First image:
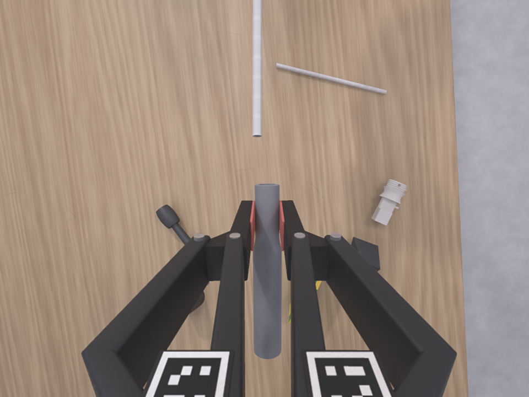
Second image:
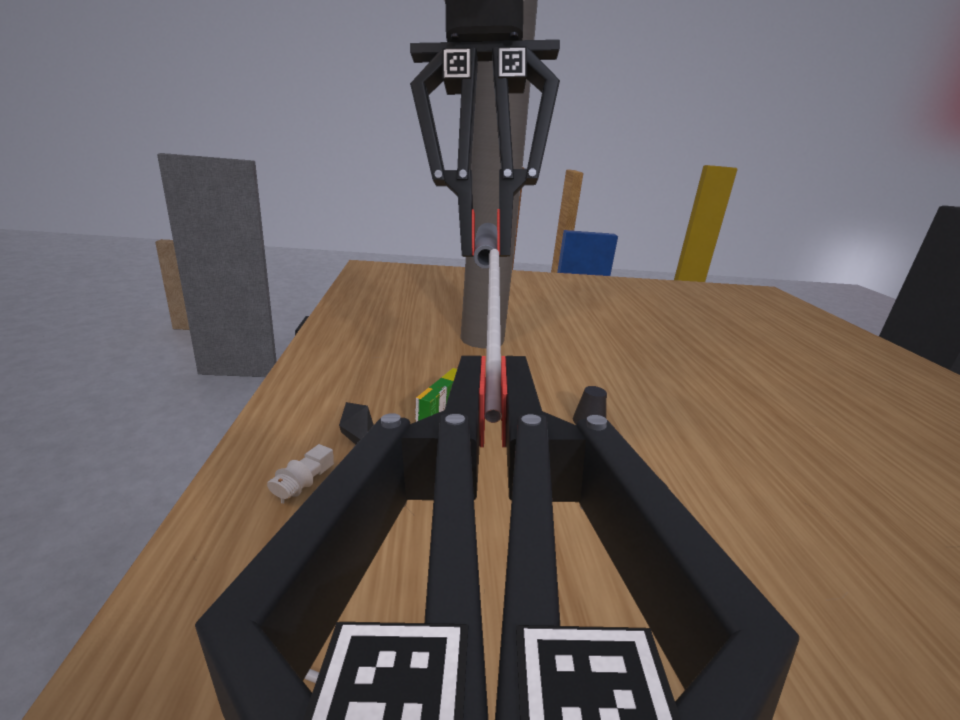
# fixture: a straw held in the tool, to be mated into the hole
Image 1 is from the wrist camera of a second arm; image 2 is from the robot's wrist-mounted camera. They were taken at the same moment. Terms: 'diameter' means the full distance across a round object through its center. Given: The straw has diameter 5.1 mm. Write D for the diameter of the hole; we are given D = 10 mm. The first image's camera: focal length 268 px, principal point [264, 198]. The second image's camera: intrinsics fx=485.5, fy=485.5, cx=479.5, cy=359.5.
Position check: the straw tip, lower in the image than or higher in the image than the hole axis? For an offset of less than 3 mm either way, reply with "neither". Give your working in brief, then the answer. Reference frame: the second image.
Tip at [494, 253], hole at [485, 257]
Gap along the axis ≈ 27.1 mm
Pushed straight in, it lands at [494, 245]
Its miss has a component of 11.4 px up in the image
Scale that way ≈ 1.66 px/mm
Offset = 11.4 / 1.66 = 6.9 mm
Answer: higher
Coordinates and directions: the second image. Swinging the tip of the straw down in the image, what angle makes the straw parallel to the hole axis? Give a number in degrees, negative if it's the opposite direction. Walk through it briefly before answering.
Tip at [494, 253]
50 mm back along its center line: [494, 289]
If it were straight, that would be at [494, 272]
The difference has a component of 17.1 px down in the image
At about 2.14 px/mm, that's 17.1 / 2.14 = 8.0 mm
Its back end leans asin(8.0 / 50) = 9° that way, so its tip points up in the image
Answer: 9
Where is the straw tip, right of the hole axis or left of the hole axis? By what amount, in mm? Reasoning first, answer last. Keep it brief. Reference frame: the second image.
Tip at [494, 253], hole at [485, 257]
Gap along the axis ≈ 27.1 mm
Pushed straight in, it lands at [494, 245]
Its miss has a component of 8.7 px right
Scale that way ≈ 1.64 px/mm
Offset = 8.7 / 1.64 = 5.3 mm
Answer: 5.3 mm right
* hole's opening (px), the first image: [267, 184]
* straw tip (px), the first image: [257, 136]
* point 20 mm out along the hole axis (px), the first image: [267, 149]
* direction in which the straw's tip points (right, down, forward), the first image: [0.00, 1.00, -0.03]
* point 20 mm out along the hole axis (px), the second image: [485, 263]
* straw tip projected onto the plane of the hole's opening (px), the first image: [257, 185]
